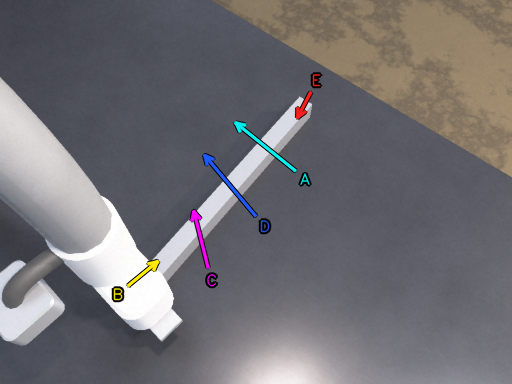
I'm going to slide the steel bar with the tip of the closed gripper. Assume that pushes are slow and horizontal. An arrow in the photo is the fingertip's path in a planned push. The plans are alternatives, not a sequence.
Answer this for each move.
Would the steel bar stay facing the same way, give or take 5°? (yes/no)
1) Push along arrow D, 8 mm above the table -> no
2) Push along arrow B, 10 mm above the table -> yes
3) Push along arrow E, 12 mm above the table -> yes
